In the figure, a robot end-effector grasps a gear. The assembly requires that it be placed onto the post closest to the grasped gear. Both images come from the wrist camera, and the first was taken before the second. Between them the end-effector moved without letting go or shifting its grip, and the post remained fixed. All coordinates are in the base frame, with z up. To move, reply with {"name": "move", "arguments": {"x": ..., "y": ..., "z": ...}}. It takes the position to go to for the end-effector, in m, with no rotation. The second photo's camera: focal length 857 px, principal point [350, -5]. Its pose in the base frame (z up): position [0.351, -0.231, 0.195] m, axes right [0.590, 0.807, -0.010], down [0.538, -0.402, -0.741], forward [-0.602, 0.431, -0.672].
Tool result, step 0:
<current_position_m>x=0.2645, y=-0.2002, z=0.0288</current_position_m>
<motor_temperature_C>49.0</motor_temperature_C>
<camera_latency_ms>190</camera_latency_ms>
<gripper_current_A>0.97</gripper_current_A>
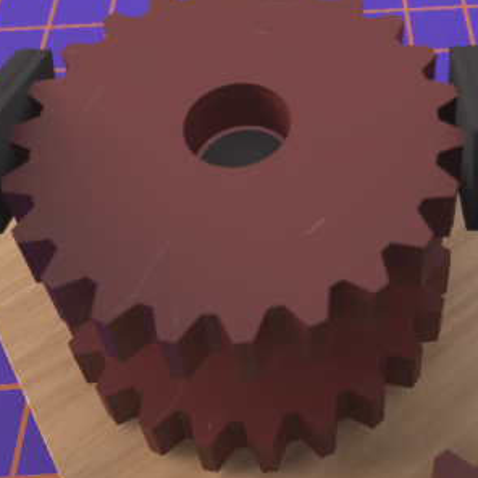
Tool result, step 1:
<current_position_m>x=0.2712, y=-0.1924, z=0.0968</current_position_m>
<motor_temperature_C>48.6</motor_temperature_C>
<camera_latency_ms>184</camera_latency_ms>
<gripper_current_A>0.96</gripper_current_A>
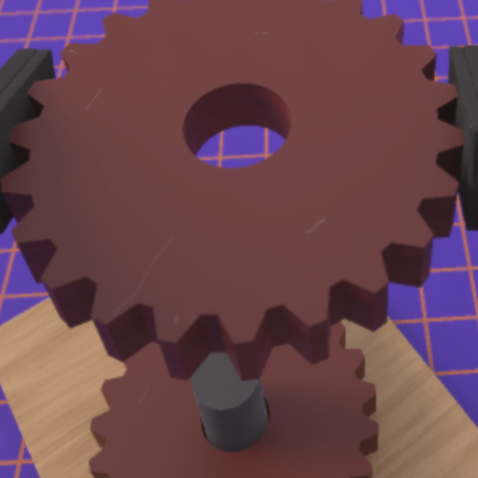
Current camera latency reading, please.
184 ms

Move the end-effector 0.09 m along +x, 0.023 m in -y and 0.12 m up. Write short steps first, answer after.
Now at x=0.2712, y=-0.1924, z=0.0968
Move by x=0.0900, y=-0.0230, z=0.1200
x: 0.2712 + 0.0900 = 0.3612
y: -0.1924 - 0.0230 = -0.2154
z: 0.0968 + 0.1200 = 0.2168
Answer: {"name": "move", "arguments": {"x": 0.3612, "y": -0.2154, "z": 0.2168}}
